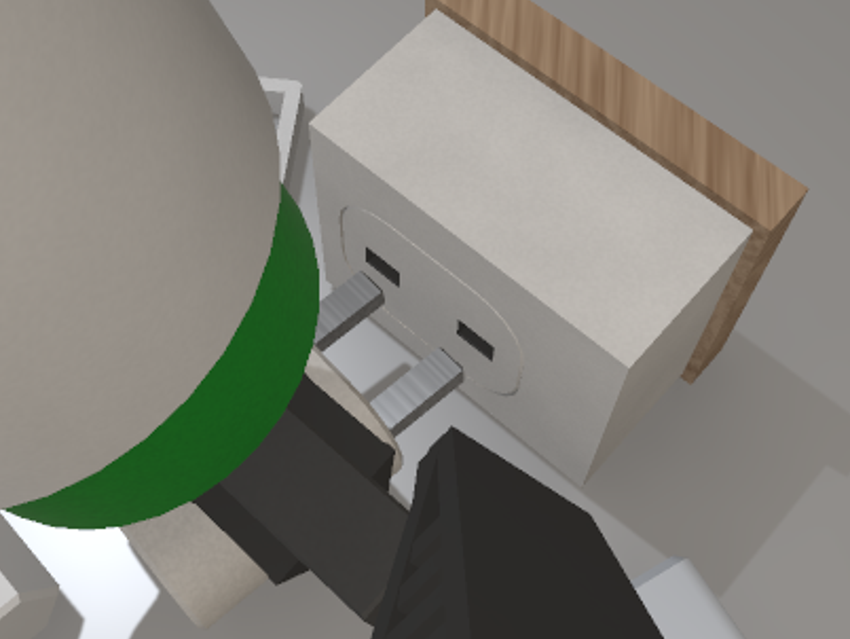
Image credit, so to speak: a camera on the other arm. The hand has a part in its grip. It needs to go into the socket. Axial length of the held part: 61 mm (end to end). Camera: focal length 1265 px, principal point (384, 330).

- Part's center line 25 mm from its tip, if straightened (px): (316, 420)
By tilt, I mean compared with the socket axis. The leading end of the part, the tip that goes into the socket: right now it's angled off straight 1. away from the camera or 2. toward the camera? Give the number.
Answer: 2
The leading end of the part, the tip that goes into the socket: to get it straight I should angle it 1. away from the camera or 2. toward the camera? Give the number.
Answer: 1
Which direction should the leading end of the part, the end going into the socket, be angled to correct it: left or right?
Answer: left
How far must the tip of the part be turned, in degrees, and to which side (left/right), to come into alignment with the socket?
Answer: 7 degrees, left
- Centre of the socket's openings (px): (428, 303)
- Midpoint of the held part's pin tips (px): (413, 323)
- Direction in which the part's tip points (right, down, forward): [0.76, -0.60, 0.23]
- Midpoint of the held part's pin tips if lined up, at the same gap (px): (412, 319)
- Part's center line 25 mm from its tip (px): (303, 409)
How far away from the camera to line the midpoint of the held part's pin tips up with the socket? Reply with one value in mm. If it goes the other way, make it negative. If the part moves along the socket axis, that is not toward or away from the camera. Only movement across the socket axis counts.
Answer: -1
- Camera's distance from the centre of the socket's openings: 22.5 cm
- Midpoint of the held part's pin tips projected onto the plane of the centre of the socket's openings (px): (428, 307)
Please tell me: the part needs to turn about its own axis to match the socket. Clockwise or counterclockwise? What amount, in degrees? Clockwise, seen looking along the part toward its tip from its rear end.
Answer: 8° clockwise
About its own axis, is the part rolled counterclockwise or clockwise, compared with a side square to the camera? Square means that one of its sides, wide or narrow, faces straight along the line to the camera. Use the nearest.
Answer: Counterclockwise
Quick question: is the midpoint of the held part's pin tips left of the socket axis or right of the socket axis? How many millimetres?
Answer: 1 mm right
